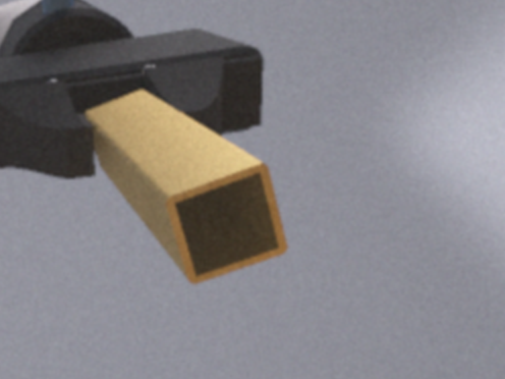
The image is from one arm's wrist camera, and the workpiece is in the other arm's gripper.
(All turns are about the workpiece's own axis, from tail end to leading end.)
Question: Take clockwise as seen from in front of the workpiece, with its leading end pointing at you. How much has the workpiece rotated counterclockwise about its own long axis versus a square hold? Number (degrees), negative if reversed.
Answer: 14
